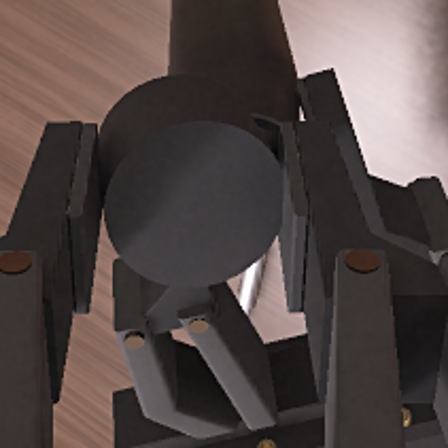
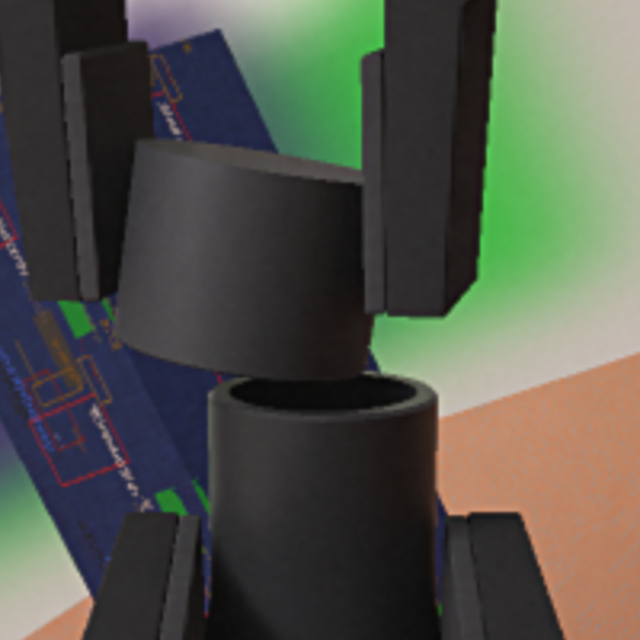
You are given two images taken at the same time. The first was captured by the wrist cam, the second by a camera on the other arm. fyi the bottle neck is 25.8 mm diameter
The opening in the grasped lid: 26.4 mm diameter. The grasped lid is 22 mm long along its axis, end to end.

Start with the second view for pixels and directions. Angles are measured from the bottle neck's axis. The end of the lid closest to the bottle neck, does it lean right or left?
It leans left.

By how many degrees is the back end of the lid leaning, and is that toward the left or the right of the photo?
9°, toward the right.

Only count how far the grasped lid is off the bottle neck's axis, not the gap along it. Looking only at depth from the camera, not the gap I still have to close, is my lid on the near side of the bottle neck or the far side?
It's on the far side.

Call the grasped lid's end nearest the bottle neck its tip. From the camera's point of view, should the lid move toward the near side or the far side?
Toward the near side.

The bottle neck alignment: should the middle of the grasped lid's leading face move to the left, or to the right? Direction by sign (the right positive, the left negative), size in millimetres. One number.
9.4

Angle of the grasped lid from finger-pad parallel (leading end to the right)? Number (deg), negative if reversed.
-9
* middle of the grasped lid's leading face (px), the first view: (177, 151)
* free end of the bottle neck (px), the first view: (242, 177)
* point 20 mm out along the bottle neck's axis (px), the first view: (248, 232)
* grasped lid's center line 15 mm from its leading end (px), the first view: (190, 187)
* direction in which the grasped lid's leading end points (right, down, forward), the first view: [-0.16, -0.34, 0.92]
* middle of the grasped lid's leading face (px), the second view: (240, 350)
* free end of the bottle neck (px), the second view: (323, 390)
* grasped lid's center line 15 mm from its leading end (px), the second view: (259, 223)
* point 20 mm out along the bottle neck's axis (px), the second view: (323, 209)
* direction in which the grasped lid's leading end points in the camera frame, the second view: [-0.16, 0.95, 0.27]
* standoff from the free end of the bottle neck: 2.8 mm
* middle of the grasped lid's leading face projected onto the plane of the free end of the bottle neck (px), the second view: (240, 373)
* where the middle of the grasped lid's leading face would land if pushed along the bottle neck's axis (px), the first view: (177, 145)
